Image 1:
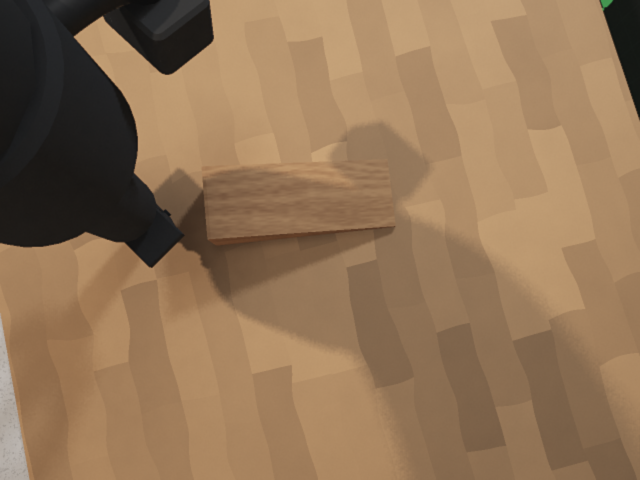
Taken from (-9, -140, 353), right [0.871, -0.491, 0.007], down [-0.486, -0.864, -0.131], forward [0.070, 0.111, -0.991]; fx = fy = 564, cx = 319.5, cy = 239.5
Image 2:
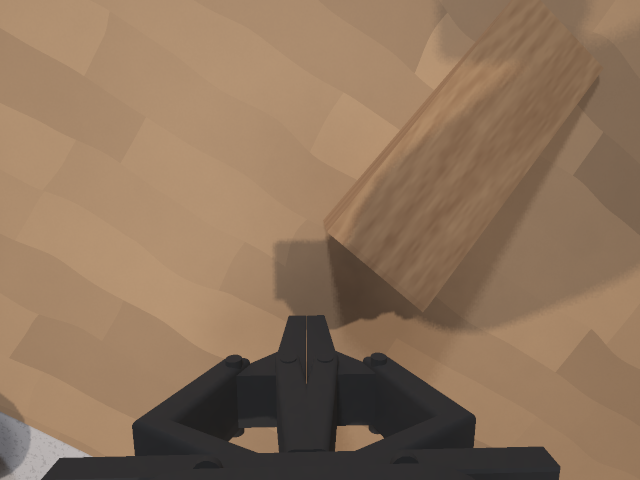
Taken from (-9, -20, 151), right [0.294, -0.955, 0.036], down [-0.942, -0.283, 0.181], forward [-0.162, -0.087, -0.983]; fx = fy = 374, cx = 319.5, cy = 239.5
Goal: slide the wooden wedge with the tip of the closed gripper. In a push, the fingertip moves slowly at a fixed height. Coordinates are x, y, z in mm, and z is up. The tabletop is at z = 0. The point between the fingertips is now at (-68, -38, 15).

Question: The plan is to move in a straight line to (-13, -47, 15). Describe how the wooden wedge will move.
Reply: It slides, and turns clockwise by about 10° (seen from above).

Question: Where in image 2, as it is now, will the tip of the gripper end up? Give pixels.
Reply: (374, 205)

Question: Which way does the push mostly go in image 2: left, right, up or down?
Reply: up

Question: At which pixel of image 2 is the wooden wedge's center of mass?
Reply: (439, 177)

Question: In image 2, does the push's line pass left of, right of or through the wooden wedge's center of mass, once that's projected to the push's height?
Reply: Left of it

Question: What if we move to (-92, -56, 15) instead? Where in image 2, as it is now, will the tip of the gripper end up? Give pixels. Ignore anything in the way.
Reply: (332, 399)

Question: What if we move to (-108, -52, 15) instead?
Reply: (312, 431)

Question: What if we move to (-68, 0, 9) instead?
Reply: (215, 302)
